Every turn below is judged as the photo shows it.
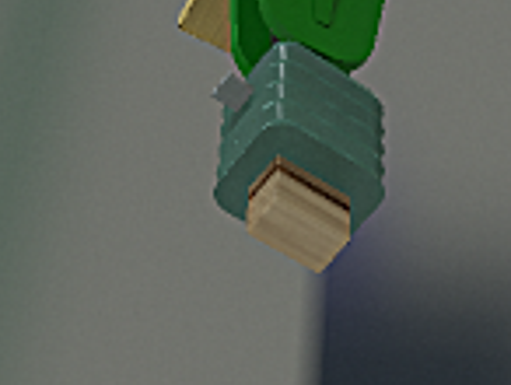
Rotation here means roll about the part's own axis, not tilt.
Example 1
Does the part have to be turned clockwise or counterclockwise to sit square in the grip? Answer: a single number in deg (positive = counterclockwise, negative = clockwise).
7
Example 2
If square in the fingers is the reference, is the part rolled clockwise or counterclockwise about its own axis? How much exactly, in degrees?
7 degrees clockwise
